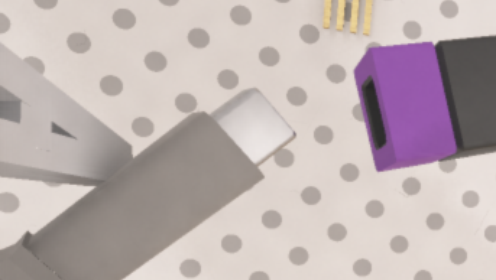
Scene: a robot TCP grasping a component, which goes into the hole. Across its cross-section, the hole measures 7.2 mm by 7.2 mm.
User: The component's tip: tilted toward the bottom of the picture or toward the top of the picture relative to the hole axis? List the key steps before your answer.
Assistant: Tip at [271, 112]
20 mm back along its center line: [110, 231]
If it were straight, that would be at [54, 140]
The difference has a component of 99.3 px toward the bottom of the picture
At about 10.32 px/mm, that's 99.3 / 10.32 = 9.6 mm
Its tail end leans asin(9.6 / 20) = 29° that way, so its tip points toward the top of the picture
So: up
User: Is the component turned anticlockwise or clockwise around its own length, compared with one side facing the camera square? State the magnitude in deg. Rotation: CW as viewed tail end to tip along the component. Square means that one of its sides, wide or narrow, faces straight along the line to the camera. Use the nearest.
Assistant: clockwise, 6 deg
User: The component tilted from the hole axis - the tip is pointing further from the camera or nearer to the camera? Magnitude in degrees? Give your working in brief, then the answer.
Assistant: If it were straight, the component would be seen about 85° from end-on
It's seen about 80° from end-on
Its tail end leans 85 - 80 = 5° nearer to the camera, so its tip points further from the camera
So: further, 5 deg
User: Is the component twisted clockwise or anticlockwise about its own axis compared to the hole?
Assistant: clockwise
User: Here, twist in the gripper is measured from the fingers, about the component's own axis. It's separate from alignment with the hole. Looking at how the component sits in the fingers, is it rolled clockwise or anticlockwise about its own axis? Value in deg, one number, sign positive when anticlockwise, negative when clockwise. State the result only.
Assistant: -10
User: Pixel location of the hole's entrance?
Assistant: [373, 113]
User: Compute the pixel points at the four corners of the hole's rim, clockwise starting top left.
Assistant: [371, 75], [386, 140], [375, 148], [361, 88]
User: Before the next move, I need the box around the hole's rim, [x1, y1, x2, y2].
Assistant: [361, 75, 386, 148]
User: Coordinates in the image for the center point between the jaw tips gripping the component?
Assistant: [108, 271]
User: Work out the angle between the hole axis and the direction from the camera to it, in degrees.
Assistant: 79 deg
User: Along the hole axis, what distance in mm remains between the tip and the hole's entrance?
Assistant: 10.5 mm
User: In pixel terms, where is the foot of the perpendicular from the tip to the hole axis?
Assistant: [276, 127]
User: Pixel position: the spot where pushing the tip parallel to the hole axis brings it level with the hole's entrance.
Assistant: [368, 99]
